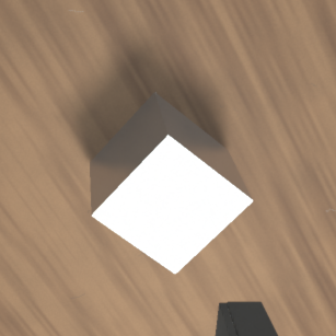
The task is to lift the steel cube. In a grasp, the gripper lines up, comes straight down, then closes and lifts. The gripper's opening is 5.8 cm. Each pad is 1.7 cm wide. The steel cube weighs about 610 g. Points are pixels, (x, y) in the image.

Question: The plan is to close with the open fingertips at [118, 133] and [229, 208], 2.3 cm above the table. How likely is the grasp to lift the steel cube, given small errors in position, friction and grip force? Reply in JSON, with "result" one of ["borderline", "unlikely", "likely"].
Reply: {"result": "likely"}
